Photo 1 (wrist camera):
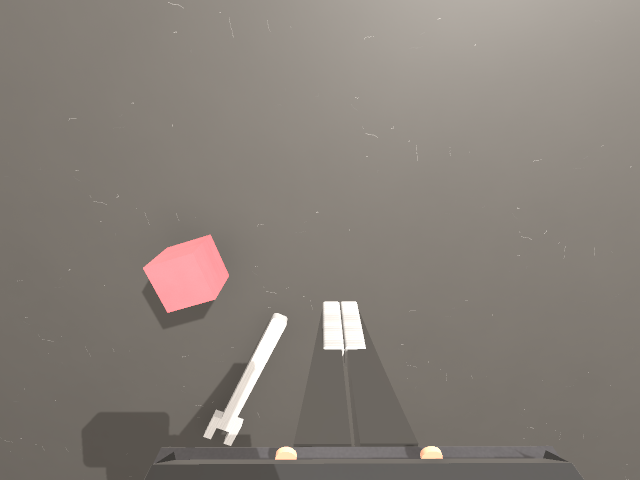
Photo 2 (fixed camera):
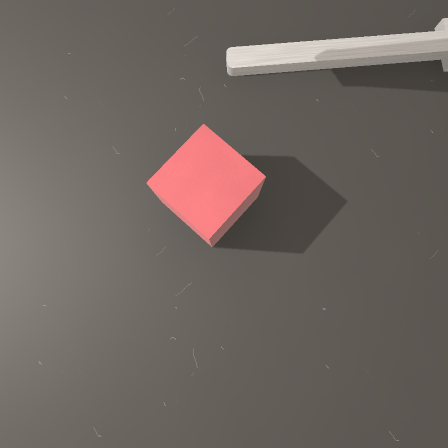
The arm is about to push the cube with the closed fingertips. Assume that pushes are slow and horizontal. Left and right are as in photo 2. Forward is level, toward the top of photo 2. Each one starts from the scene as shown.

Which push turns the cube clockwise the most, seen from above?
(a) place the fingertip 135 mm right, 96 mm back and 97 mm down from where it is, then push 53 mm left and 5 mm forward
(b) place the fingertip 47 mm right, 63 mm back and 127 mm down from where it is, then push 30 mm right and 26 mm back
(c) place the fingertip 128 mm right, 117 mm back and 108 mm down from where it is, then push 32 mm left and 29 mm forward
(a)
